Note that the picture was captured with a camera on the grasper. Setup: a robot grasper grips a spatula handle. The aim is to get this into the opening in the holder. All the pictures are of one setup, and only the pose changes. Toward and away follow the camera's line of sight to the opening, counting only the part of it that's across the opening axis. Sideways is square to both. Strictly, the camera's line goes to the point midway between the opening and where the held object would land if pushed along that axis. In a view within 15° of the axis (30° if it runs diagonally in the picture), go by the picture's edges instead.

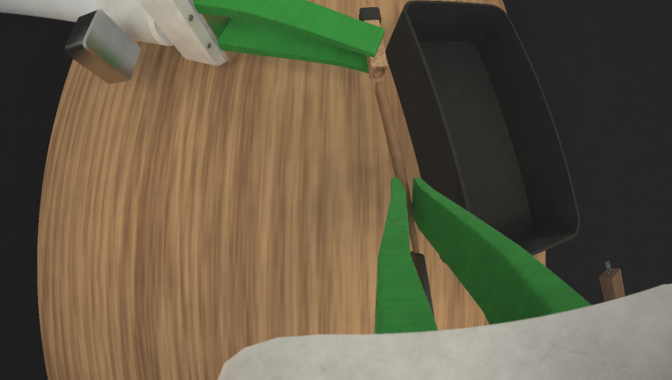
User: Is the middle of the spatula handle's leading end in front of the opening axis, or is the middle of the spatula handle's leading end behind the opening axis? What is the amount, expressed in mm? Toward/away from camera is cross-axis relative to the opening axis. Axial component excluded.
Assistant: In front, 1.7 mm

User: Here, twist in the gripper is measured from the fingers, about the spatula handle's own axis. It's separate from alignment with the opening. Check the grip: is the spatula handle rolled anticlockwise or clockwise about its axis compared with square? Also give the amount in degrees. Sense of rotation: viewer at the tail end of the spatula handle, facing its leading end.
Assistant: Anticlockwise, 2 degrees

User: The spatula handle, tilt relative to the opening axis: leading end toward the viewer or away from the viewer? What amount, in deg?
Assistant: Toward, 4 degrees
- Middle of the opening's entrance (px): (378, 72)
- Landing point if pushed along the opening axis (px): (376, 71)

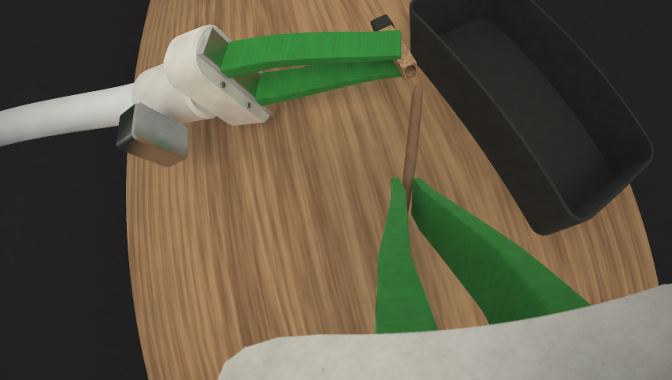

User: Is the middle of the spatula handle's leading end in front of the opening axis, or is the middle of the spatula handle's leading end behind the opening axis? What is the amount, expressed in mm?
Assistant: Behind, 1.4 mm

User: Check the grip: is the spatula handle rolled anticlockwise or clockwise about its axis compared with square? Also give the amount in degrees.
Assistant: Anticlockwise, 1 degree
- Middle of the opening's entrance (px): (410, 71)
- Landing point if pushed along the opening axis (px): (409, 73)

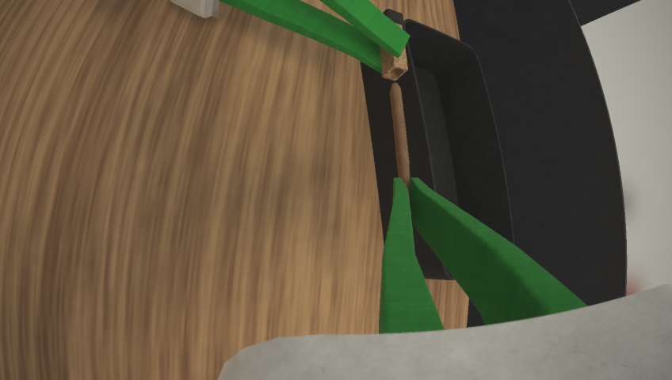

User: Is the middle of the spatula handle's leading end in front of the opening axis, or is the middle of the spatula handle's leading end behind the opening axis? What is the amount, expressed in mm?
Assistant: Behind, 1.2 mm

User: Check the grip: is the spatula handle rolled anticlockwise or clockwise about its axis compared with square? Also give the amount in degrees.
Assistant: Anticlockwise, 1 degree

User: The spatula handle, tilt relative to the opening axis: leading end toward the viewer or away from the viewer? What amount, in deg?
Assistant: Toward, 1 degree
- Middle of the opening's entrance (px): (395, 73)
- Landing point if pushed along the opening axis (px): (393, 74)

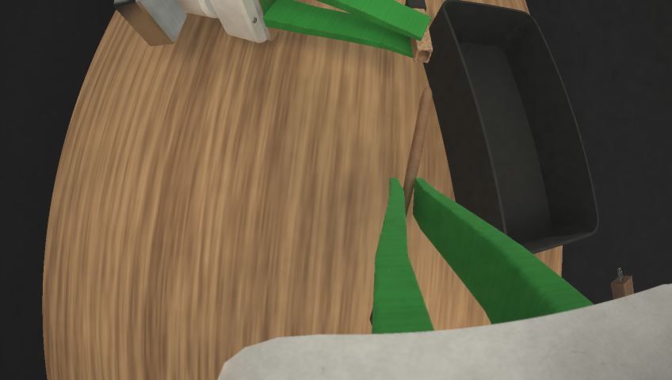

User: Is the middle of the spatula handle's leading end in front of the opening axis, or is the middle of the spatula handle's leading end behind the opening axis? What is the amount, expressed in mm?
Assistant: Behind, 2.3 mm

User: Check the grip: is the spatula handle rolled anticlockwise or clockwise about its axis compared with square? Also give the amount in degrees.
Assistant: 0 degrees
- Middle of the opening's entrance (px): (423, 56)
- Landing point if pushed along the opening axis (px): (422, 58)
